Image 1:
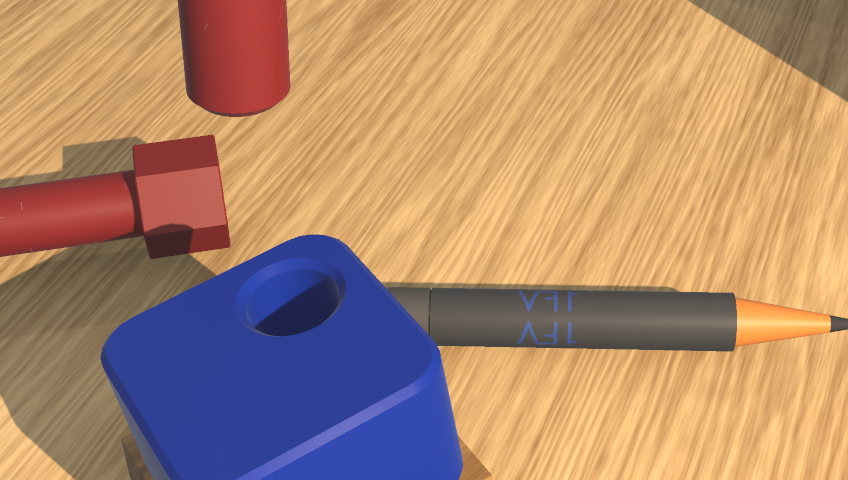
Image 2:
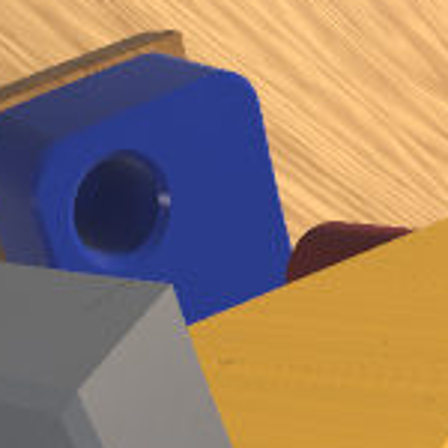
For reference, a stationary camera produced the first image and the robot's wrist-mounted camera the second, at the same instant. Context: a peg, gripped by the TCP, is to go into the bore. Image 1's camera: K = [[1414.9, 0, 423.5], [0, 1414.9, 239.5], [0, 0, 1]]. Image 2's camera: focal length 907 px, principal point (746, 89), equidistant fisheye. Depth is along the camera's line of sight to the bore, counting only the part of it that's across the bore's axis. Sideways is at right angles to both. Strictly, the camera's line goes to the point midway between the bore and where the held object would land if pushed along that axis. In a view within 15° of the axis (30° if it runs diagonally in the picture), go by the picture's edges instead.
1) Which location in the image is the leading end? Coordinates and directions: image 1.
(239, 95)
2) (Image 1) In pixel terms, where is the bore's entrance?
(290, 295)
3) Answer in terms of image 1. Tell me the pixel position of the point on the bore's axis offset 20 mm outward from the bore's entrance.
(271, 231)
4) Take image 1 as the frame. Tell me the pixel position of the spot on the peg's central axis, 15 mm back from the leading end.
(234, 27)
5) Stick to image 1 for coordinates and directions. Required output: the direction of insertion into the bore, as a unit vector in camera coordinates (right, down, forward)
[0.15, 0.74, 0.65]
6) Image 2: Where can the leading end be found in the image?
(326, 280)
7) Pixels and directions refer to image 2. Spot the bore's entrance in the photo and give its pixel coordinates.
(121, 210)
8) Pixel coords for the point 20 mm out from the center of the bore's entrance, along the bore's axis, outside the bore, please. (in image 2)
(167, 235)
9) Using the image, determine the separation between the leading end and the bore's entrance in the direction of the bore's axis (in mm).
61.4 mm
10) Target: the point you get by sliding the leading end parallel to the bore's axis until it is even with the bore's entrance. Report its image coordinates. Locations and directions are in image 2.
(150, 198)
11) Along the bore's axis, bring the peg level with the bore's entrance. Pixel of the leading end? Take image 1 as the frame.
(303, 314)
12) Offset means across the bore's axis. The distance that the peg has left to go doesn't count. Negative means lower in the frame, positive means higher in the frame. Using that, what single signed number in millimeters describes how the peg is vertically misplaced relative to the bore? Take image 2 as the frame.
+5.3 mm
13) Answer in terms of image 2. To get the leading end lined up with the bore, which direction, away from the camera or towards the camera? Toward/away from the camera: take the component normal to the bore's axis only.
Towards
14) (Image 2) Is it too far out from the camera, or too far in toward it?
Too far out from the camera, 5.7 mm.
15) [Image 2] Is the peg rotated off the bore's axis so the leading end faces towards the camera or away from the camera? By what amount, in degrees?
Away, 8 degrees
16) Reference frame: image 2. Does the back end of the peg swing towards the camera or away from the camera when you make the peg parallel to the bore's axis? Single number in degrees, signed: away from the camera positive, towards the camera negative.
8
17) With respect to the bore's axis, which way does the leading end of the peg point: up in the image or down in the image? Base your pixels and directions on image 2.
Down
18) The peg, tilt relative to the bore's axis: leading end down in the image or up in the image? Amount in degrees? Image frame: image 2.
Down, 8 degrees
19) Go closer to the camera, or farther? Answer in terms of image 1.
Farther.
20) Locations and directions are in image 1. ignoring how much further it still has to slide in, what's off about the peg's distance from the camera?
it's too close
